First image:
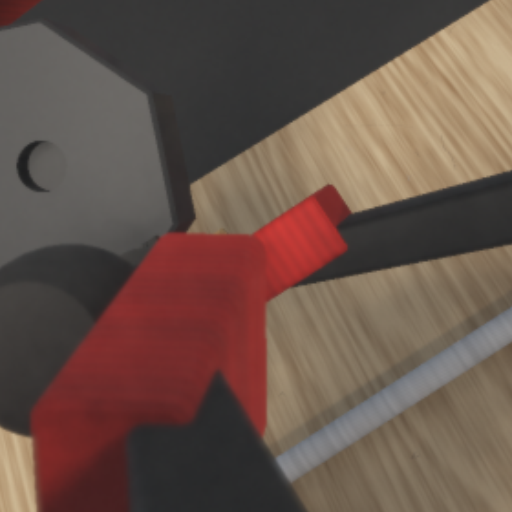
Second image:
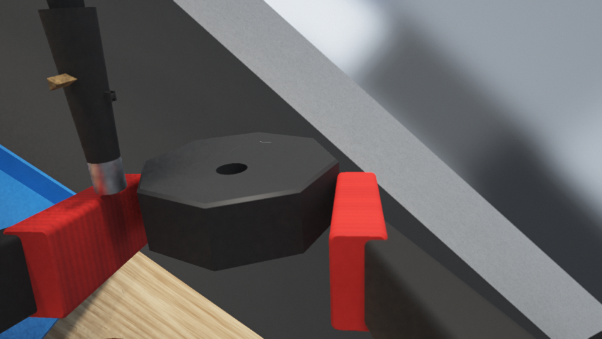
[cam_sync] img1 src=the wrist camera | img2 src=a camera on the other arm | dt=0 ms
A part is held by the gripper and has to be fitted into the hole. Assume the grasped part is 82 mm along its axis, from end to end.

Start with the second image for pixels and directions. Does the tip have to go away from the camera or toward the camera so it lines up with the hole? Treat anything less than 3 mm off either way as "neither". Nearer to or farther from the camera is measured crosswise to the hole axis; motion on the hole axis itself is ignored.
neither

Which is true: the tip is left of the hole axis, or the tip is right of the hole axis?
Left

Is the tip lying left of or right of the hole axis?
Left

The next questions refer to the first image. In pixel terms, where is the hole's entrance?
[41, 166]

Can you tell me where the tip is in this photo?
[199, 258]

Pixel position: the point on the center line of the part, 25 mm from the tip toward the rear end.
[166, 277]

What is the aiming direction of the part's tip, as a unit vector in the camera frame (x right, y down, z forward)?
[0.12, -0.07, 0.99]

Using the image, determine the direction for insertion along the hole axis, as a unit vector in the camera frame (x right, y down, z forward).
[0.12, -0.07, 0.99]

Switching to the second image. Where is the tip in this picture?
[111, 189]

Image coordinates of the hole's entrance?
[231, 168]

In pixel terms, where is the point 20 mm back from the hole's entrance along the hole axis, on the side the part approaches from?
[221, 88]

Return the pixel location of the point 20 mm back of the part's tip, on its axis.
[90, 102]

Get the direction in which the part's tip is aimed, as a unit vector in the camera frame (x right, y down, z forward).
[0.05, 0.93, 0.36]

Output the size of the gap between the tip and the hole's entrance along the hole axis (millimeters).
0

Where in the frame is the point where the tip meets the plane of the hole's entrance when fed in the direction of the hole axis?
[111, 189]

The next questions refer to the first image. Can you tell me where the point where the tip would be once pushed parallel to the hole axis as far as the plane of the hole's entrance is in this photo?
[199, 258]
